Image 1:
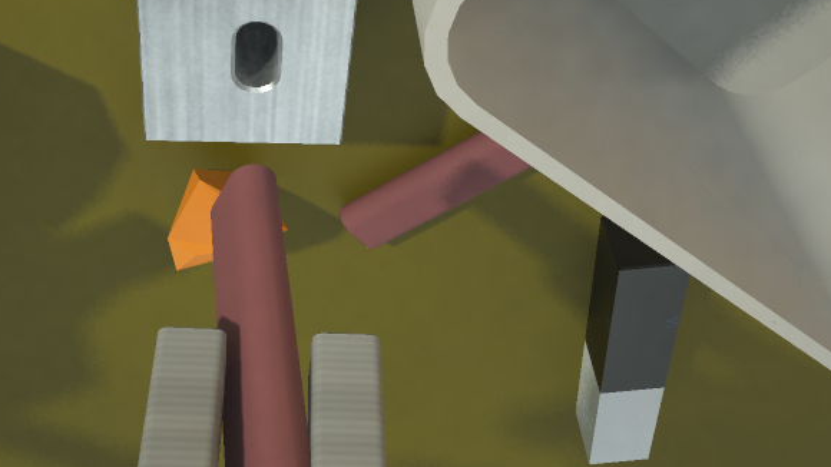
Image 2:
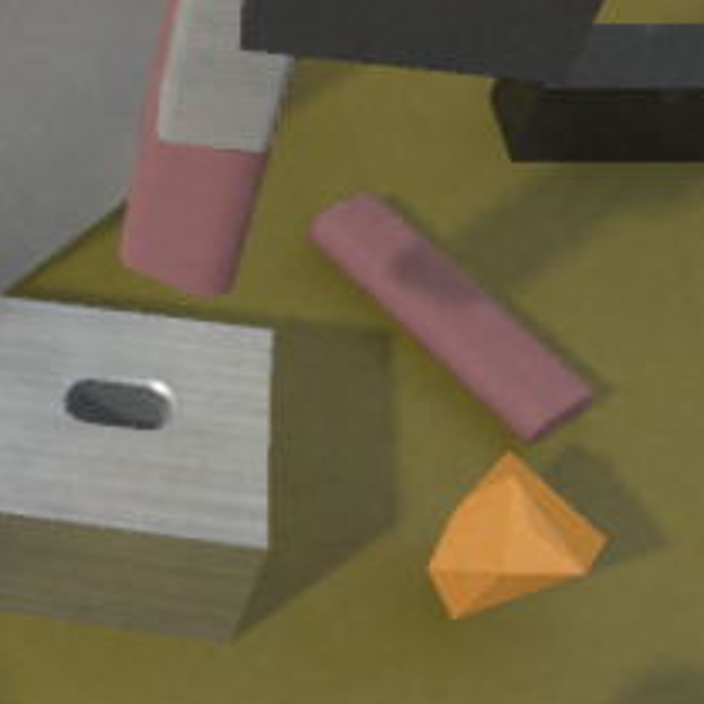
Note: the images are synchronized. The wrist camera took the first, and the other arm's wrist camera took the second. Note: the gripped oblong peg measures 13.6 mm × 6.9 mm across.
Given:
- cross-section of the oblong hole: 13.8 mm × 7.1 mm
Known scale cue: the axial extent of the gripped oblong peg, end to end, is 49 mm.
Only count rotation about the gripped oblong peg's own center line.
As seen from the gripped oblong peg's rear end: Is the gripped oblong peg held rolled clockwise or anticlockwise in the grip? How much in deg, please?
22 degrees clockwise
